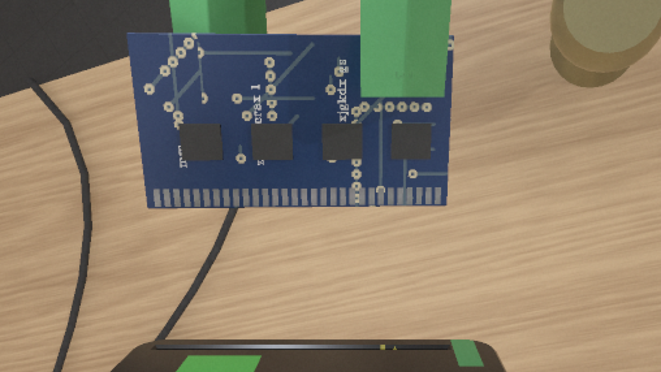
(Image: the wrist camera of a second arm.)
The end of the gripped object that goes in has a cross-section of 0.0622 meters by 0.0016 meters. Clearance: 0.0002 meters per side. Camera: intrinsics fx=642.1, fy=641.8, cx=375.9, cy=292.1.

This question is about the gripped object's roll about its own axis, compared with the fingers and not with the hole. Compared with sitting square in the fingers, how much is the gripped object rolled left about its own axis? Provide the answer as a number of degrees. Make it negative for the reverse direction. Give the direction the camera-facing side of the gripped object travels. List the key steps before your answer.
Across its leading end, its midline runs from (153, 208) to (441, 205)
Square in the fingers, that would run from (188, 193) to (432, 222)
So it's rolled about 30° right
So: -30
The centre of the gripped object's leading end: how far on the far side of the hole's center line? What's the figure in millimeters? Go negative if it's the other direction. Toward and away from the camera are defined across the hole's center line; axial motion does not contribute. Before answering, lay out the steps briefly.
Leading end at (299, 206), hole at (301, 347)
Gap along the axis ≈ 29.4 mm
Pushed straight in, it lands at (303, 338)
Its miss has a component of 8.9 px away from the camera
Scale that way ≈ 1.57 px/mm
Offset = 8.9 / 1.57 = 5.7 mm
So: 5.7
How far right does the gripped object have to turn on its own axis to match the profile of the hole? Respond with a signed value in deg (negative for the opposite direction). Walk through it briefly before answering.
Across its leading end, its midline runs from (153, 208) to (441, 205)
Matched to the hole, that would run from (156, 205) to (442, 207)
So it's rolled about 4° right
So: -4
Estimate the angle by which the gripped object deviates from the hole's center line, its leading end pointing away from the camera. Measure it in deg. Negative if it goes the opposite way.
5
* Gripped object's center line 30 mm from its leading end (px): (294, 54)
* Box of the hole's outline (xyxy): [156, 345, 445, 349]
